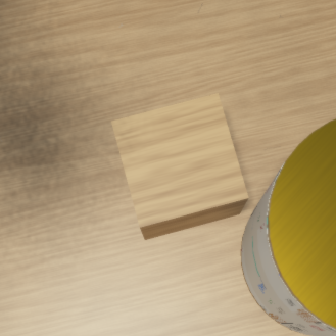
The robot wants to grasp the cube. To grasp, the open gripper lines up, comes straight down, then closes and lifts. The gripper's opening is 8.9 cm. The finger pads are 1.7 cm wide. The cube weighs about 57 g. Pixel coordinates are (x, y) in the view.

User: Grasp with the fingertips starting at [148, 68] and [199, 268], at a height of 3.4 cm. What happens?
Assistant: It's held firmly, and lifts cleanly.
